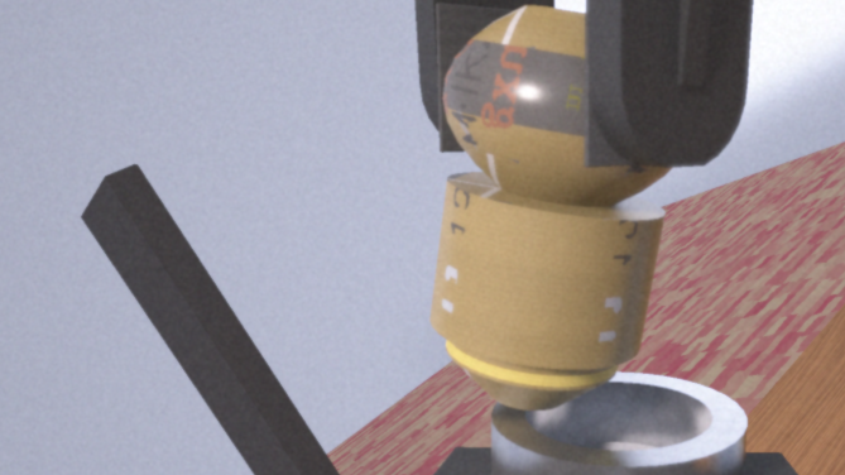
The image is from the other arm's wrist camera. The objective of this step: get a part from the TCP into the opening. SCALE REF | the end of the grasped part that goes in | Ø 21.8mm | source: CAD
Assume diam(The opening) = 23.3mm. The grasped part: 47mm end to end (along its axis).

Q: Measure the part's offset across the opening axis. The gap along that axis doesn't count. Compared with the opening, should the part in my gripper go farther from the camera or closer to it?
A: It should go closer to the camera.
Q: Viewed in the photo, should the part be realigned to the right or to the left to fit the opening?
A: Right
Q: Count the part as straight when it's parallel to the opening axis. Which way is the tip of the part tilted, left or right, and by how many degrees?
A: Left, 8 degrees
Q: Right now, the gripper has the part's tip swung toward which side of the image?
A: Left
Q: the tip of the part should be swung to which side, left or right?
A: right
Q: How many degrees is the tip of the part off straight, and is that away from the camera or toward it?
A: 3°, away from the camera
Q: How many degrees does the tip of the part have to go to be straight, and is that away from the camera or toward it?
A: 3°, toward the camera
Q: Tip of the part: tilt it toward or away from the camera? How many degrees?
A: Toward, 3°
